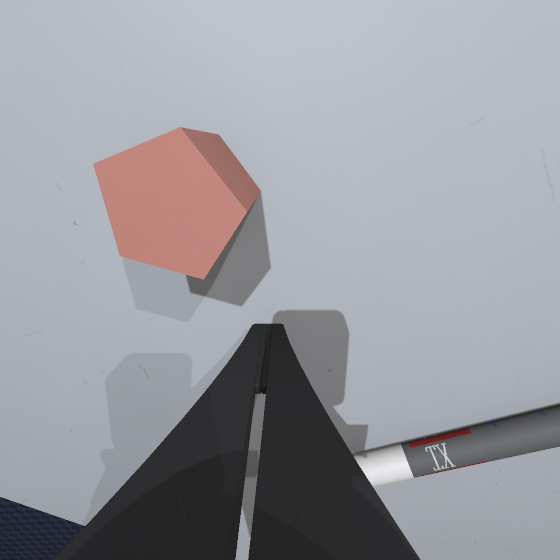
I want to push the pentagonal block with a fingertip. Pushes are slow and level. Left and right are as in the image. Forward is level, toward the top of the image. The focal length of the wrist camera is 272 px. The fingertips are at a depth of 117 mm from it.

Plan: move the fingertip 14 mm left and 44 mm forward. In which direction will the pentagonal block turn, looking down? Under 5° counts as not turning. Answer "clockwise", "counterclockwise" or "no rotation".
no rotation

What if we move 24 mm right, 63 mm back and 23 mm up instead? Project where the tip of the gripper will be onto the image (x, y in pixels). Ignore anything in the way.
[321, 472]

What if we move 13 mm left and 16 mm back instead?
[240, 356]

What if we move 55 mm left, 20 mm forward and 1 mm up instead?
[129, 284]

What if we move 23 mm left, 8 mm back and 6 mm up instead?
[214, 349]
